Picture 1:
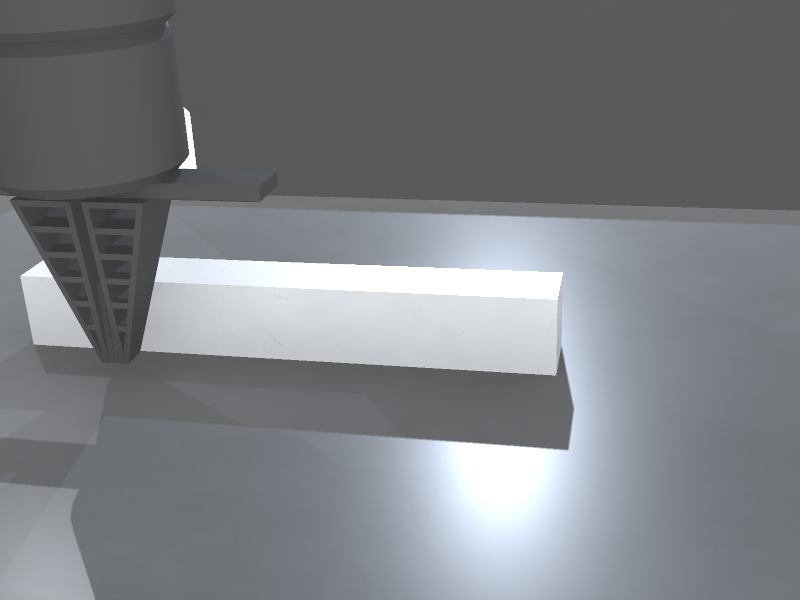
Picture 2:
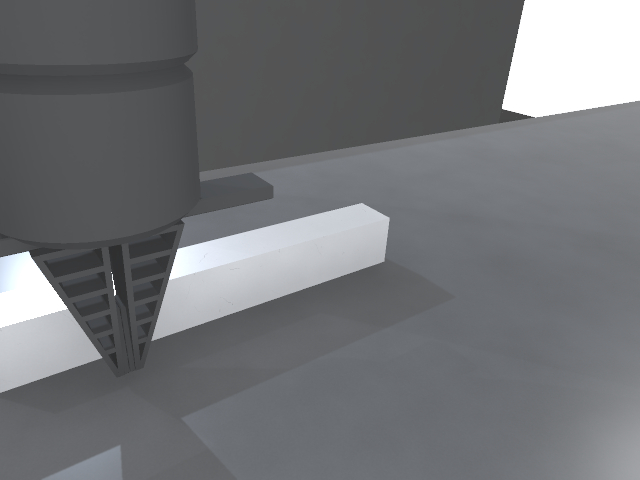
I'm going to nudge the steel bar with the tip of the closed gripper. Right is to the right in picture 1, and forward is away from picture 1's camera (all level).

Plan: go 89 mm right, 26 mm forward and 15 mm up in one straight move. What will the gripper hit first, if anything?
The steel bar
